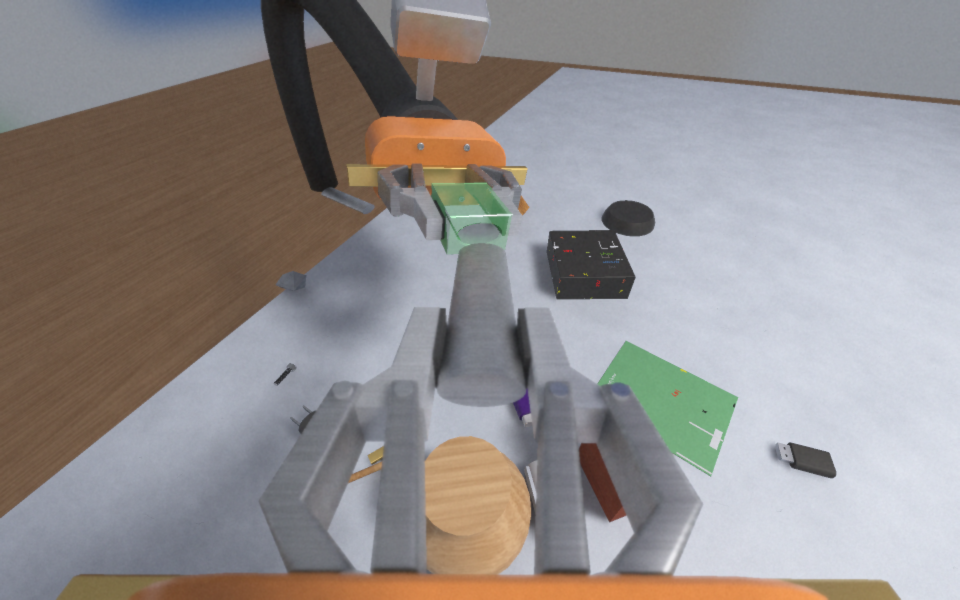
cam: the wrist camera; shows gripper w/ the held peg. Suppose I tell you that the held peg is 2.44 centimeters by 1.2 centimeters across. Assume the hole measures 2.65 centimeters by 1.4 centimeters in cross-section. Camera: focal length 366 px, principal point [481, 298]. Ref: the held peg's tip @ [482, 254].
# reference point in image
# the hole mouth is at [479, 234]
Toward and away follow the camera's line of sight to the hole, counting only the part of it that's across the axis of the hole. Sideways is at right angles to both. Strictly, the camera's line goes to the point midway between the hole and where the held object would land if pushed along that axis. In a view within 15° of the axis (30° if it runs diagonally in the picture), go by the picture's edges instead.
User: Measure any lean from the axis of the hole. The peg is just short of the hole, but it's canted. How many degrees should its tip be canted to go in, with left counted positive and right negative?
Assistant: +11°

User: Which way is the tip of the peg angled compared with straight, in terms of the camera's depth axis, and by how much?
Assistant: Away from the camera, 20°

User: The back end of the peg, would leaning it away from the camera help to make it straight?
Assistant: Yes

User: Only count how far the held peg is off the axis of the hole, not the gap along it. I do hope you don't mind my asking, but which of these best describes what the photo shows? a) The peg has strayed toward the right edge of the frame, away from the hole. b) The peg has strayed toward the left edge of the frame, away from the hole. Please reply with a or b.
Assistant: b

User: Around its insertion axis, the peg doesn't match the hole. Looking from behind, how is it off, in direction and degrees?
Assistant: Counter-clockwise by 5°

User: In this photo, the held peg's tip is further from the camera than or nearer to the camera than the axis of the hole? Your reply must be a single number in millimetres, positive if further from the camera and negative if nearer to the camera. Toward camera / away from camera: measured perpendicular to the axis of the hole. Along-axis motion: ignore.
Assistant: -8
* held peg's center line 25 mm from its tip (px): [482, 274]
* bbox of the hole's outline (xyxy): [457, 224, 500, 245]
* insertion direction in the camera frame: [-0.32, -0.63, 0.71]
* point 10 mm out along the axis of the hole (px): [485, 244]
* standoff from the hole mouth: 27 mm
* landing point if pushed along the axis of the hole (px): [467, 228]
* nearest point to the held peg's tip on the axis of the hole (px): [495, 260]
